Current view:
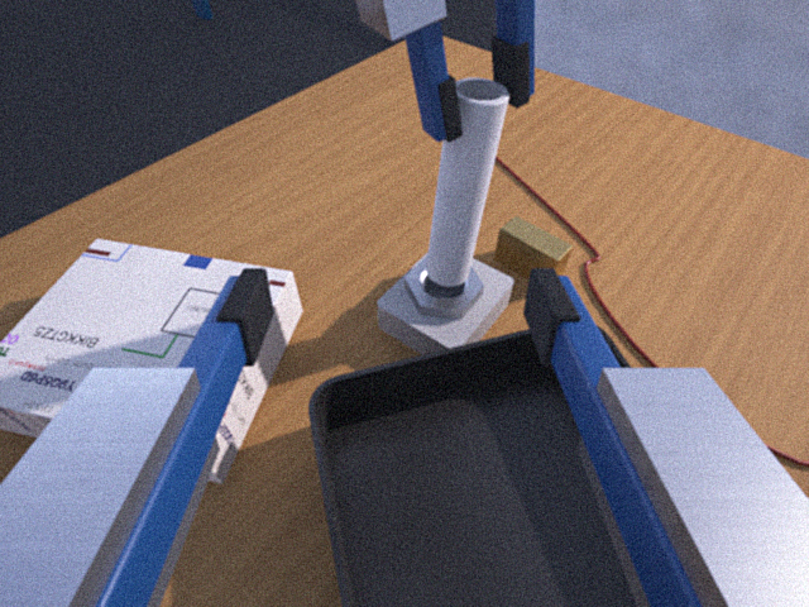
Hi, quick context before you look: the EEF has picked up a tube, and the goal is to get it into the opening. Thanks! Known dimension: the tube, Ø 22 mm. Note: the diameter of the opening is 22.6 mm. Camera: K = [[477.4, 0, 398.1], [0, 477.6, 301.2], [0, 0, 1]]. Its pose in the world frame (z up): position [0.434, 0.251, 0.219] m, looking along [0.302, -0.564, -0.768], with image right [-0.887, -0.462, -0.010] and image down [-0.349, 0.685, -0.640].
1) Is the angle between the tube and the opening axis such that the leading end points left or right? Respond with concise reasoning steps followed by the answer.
Leading end at (447, 270)
50 mm back along its center line: (462, 189)
If it were straight, that would be at (455, 191)
The difference has a component of 6.6 px right
At about 2.31 px/mm, that's 6.6 / 2.31 = 2.9 mm
Its top leans asin(2.9 / 50) = 3° that way, so its leading end points left
Answer: Left
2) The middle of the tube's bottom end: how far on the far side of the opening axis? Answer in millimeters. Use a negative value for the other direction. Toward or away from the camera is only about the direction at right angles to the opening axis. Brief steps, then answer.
Leading end at (447, 270), opening at (444, 281)
Gap along the axis ≈ 11.3 mm
Pushed straight in, it lands at (445, 285)
Its miss has a component of 4.1 px to the near side
Scale that way ≈ 1.39 px/mm
Offset = 4.1 / 1.39 = 2.9 mm
Answer: -2.9
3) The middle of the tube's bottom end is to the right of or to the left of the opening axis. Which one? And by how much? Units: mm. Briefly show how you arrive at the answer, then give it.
Leading end at (447, 270), opening at (444, 281)
Gap along the axis ≈ 11.3 mm
Pushed straight in, it lands at (445, 285)
Its miss has a component of 2.1 px right
Scale that way ≈ 1.88 px/mm
Offset = 2.1 / 1.88 = 1.1 mm
Answer: 1.1 mm right
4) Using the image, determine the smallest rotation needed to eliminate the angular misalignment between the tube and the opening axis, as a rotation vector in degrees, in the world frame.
[-3, 2, 0]
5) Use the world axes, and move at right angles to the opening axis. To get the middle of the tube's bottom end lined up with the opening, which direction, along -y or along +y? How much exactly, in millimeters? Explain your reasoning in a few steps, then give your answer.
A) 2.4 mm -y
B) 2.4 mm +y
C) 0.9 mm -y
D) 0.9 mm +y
Move right ≈ -1.1 mm, along [-0.94, -0.34, 0.00]
Move to the far side ≈ 2.9 mm, along [0.34, -0.94, 0.00]
y: -1.1 × -0.34 + 2.9 × -0.94 = -2.4 mm
Answer: A
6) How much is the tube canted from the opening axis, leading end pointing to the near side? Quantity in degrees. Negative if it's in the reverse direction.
2
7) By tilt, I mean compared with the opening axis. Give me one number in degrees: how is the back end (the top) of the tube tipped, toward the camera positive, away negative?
-2°
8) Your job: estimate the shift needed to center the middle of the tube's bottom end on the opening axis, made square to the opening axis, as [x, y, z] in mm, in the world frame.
[2.1, -2.4, 0.0]
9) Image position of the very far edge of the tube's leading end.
(448, 256)
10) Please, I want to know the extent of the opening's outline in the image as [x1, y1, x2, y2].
[423, 266, 465, 297]
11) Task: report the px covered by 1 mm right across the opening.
1.9
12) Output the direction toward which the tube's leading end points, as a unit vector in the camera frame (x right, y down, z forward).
[-0.05, 0.66, 0.75]
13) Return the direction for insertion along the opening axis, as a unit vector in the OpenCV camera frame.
[0.01, 0.64, 0.77]
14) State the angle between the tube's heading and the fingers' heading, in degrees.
16
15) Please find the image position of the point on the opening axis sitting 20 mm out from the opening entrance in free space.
(446, 254)
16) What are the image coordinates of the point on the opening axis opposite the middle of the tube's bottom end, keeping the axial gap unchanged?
(445, 266)
